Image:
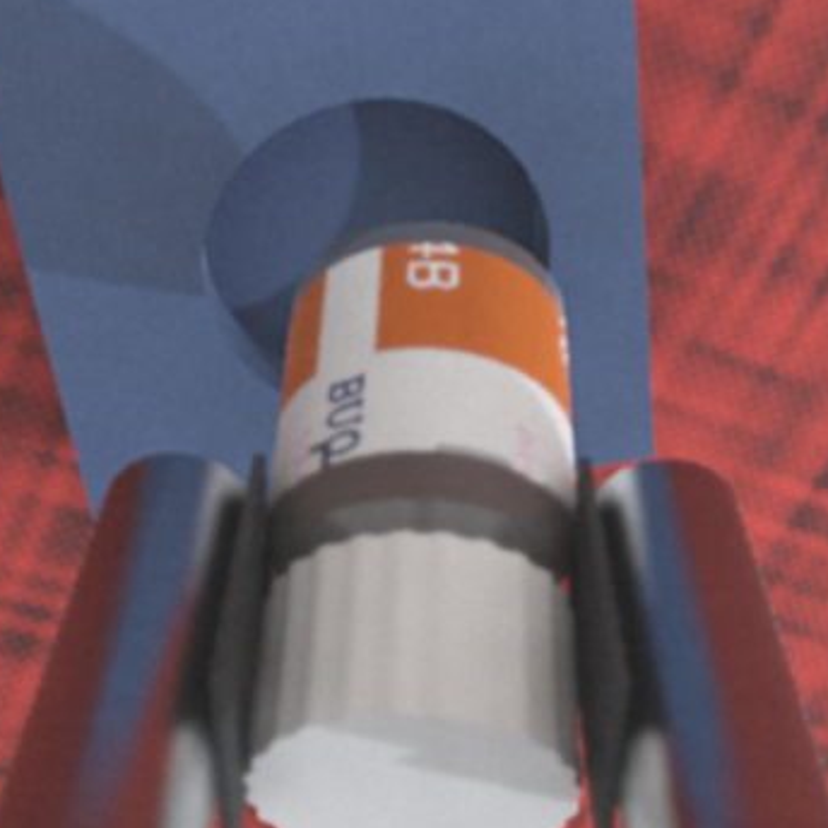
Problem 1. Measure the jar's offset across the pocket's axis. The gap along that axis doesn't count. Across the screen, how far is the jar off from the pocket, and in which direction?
3 mm to the right
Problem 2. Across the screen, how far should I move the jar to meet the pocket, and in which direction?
3 mm to the left
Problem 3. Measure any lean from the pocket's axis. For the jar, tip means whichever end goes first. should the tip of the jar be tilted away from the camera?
yes
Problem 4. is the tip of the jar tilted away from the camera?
no
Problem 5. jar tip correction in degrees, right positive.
-13
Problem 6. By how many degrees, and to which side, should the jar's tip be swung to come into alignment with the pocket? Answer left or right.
13 degrees, left
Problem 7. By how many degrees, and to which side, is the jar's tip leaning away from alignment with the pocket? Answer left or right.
13 degrees, right
